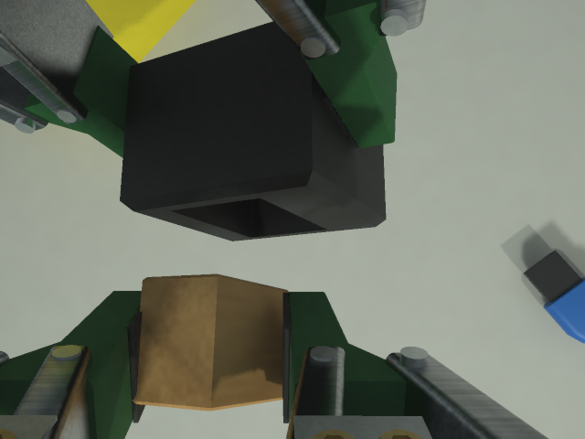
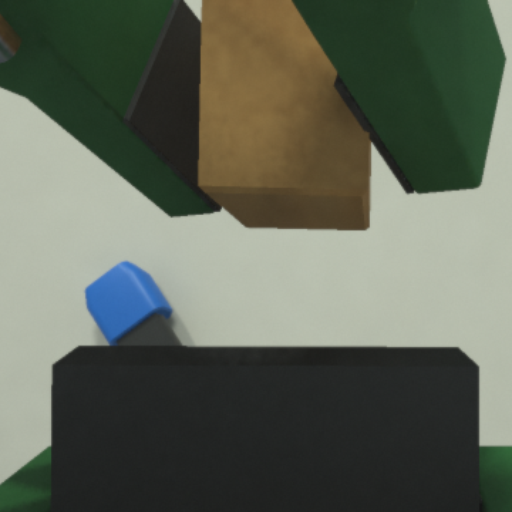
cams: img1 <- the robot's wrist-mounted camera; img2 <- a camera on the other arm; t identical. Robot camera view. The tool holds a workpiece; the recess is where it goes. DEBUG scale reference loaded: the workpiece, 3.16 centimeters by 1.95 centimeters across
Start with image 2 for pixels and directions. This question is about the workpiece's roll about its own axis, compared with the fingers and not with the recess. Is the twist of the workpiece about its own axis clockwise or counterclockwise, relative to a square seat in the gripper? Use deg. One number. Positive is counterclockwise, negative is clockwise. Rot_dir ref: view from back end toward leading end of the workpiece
29
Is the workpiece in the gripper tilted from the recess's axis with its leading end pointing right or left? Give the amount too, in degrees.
Left, 1°
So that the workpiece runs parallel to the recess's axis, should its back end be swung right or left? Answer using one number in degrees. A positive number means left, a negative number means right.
1
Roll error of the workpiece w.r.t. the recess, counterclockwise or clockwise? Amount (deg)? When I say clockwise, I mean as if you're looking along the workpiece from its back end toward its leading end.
0°
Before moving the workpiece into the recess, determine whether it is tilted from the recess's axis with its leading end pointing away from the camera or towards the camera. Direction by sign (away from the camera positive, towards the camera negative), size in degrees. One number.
1
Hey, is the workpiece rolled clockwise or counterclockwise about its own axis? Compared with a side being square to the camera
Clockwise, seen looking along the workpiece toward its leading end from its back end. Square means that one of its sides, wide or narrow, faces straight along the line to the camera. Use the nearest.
Clockwise
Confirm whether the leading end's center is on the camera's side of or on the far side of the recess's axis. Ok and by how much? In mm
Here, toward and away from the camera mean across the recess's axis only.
Camera's side, 13.9 mm
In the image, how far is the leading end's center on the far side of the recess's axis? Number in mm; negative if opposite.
-13.9
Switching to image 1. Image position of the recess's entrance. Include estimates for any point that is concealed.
[254, 220]
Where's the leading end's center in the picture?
[222, 283]
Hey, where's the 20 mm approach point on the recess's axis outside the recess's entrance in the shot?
[253, 297]
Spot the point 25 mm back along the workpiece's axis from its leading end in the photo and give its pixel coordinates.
[216, 396]
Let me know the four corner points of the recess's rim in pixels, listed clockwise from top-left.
[169, 210], [260, 198], [327, 229], [250, 237]
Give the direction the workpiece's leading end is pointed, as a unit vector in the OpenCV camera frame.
[0.03, -0.97, 0.23]
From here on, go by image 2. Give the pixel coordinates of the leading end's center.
[296, 214]
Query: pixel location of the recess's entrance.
[303, 347]
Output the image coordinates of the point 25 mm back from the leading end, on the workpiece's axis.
[300, 28]
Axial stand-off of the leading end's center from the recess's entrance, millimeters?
17.8 mm
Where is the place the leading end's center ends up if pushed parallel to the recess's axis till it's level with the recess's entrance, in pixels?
[295, 346]
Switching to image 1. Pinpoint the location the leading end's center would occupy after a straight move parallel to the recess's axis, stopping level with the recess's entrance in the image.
[224, 209]
